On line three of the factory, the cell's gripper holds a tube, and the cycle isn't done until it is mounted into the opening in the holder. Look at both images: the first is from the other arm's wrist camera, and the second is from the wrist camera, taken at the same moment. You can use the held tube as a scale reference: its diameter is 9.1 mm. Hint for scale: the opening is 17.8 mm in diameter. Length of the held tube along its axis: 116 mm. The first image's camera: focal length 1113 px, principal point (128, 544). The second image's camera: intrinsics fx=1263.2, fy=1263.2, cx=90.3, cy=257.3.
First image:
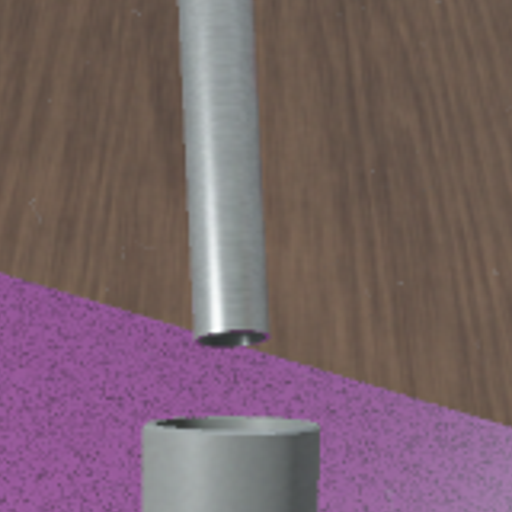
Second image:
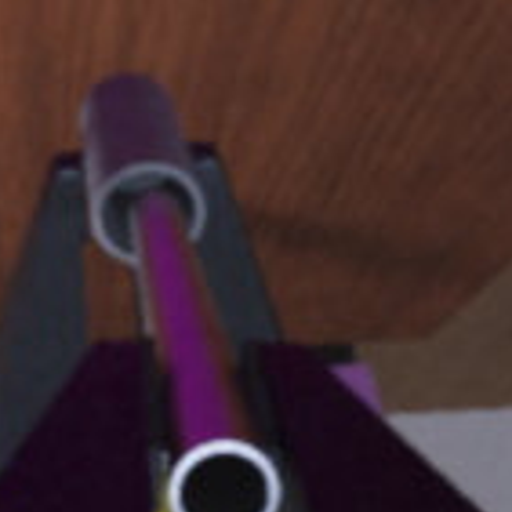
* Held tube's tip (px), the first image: (232, 339)
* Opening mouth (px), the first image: (231, 423)
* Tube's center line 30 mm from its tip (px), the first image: (220, 93)
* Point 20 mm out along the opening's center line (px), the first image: (233, 246)
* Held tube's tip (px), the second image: (155, 216)
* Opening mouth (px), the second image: (149, 215)
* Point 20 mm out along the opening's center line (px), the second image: (160, 266)
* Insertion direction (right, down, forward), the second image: [-0.06, -0.46, 0.89]
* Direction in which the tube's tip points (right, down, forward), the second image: [0.00, -0.23, 0.97]
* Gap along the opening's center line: 10 mm
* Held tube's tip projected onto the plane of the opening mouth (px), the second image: (150, 193)
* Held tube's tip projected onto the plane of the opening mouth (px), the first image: (231, 420)

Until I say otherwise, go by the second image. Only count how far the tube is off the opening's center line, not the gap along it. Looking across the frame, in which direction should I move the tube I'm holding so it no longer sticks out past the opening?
To the left.

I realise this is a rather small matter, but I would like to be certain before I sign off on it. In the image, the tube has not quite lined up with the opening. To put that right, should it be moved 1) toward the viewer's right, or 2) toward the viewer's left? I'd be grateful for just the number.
2

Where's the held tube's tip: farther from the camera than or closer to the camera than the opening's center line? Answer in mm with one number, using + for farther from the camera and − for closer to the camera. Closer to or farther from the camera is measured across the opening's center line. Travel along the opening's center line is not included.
-4

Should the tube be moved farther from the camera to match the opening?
Yes

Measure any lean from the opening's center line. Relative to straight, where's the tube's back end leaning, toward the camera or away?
It's leaning toward the camera.

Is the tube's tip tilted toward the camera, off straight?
No.
